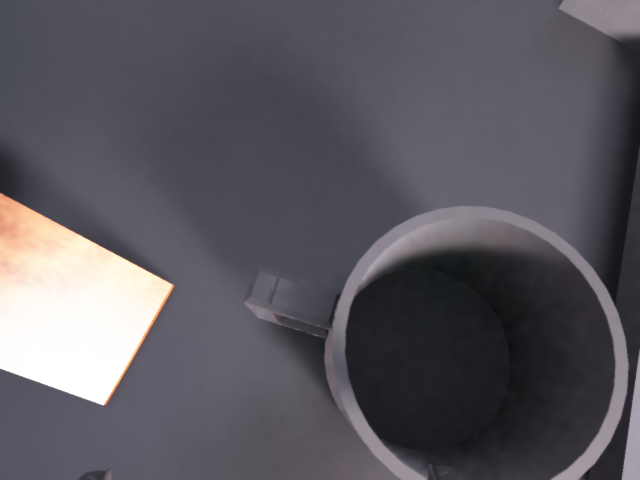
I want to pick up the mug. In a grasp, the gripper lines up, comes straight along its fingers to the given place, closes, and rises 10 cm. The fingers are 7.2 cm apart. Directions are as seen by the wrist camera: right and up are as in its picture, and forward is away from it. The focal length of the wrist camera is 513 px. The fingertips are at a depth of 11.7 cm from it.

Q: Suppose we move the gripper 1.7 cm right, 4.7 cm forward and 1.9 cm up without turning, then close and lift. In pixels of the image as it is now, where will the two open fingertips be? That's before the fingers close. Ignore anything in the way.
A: [226, 350] and [450, 348]

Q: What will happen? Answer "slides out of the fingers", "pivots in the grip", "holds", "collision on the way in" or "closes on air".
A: holds
